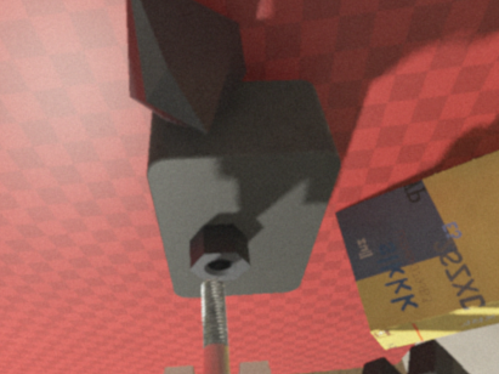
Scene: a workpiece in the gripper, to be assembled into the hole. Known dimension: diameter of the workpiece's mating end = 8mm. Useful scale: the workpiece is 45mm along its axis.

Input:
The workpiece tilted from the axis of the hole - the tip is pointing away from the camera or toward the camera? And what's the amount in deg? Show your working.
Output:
If it were straight, the workpiece would be seen about 62° from end-on
It's seen about 55° from end-on
Its back end leans 62 - 55 = 7° toward the camera, so its tip points away from the camera
Answer: 7° away
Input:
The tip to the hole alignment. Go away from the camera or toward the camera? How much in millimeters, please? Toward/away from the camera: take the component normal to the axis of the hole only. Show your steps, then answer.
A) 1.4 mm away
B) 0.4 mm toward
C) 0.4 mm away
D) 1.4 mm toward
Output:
Tip at (213, 284), hole at (220, 267)
Gap along the axis ≈ 5.5 mm
Pushed straight in, it lands at (212, 270)
Its miss has a component of 2.0 px away from the camera
Scale that way ≈ 1.46 px/mm
Offset = 2.0 / 1.46 = 1.4 mm
Answer: D
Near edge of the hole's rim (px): (220, 261)
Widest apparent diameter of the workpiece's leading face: 22 px
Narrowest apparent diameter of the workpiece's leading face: 13 px
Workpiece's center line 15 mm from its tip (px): (215, 324)
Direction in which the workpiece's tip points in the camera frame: [-0.06, -0.73, 0.68]
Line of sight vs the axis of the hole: 60°
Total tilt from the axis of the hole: 7°
